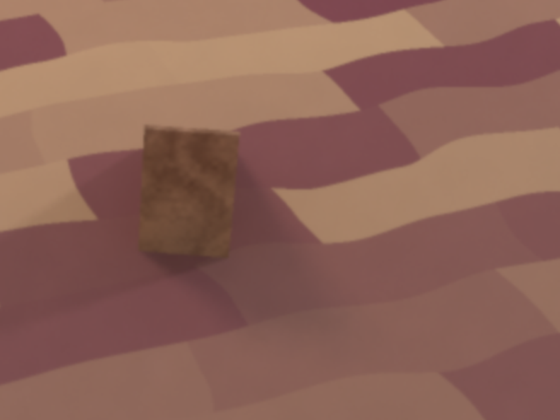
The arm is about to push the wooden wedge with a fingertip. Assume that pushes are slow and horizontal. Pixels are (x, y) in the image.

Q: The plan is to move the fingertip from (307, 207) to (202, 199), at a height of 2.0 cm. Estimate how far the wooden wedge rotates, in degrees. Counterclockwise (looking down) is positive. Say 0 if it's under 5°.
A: -24
